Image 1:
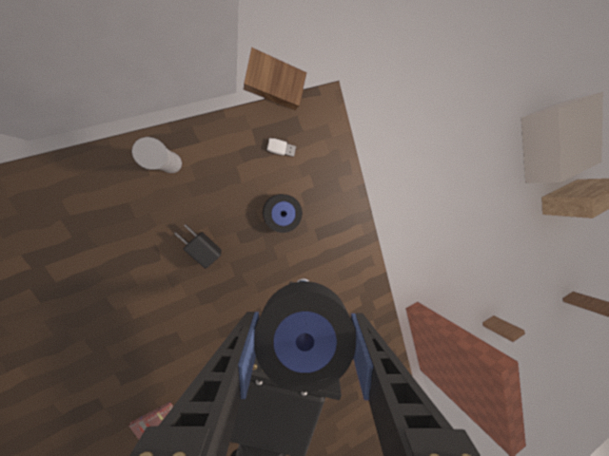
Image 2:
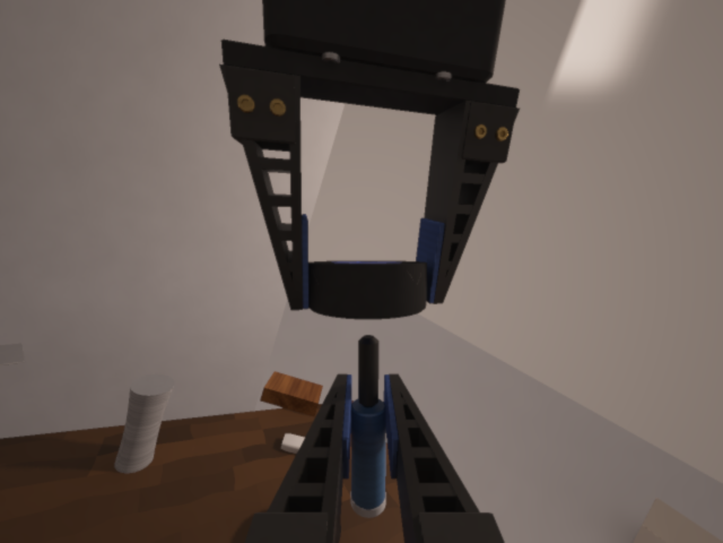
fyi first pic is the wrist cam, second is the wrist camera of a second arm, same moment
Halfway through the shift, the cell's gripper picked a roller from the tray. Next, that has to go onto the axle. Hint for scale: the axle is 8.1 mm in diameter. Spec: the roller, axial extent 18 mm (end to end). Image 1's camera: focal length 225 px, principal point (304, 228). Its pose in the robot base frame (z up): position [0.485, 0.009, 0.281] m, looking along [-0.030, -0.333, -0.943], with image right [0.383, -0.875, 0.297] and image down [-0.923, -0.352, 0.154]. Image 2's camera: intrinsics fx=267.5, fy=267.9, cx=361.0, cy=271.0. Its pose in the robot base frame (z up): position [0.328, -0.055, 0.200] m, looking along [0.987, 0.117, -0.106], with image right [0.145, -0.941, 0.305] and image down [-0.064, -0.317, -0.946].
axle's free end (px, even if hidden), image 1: (303, 321)
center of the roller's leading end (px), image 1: (304, 324)
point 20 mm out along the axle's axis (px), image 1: (304, 340)
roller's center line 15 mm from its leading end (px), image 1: (305, 339)
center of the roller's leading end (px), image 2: (366, 305)
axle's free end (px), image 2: (368, 336)
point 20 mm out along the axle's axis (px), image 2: (368, 285)
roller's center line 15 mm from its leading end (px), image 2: (366, 268)
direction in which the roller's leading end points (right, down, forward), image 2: [0.00, 1.00, 0.07]
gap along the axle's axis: 11.4 mm
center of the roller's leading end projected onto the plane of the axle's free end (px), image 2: (366, 333)
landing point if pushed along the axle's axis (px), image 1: (304, 315)

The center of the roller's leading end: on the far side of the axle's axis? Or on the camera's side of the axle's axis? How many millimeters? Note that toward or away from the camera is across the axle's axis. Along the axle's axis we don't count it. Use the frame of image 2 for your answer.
far side, 3.9 mm

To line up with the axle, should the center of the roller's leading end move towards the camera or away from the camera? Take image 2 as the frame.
towards

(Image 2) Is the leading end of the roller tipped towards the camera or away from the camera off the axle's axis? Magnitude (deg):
0 degrees
